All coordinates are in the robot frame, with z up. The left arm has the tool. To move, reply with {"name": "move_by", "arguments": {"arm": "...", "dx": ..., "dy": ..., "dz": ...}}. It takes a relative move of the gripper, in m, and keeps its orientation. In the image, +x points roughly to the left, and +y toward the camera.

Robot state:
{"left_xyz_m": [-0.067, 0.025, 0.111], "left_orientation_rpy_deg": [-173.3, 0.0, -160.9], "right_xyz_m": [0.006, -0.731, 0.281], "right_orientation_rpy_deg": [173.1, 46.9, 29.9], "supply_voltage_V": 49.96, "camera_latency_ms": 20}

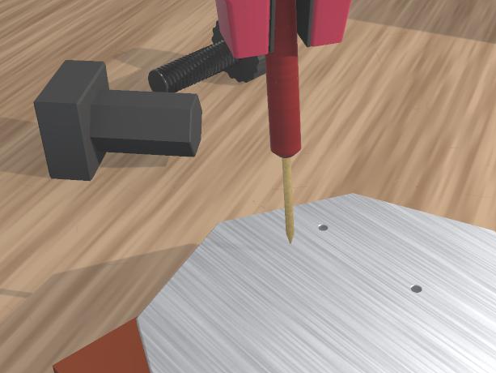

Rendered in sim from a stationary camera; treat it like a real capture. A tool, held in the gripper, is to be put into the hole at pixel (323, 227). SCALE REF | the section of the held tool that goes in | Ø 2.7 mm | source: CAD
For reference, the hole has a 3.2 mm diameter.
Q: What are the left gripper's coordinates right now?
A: [-0.067, 0.025, 0.111]

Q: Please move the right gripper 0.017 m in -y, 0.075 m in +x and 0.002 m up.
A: {"name": "move_by", "arguments": {"arm": "right", "dx": 0.075, "dy": -0.017, "dz": 0.002}}

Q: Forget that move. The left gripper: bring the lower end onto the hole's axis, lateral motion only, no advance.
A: {"name": "move_by", "arguments": {"arm": "left", "dx": -0.011, "dy": -0.014, "dz": 0.000}}
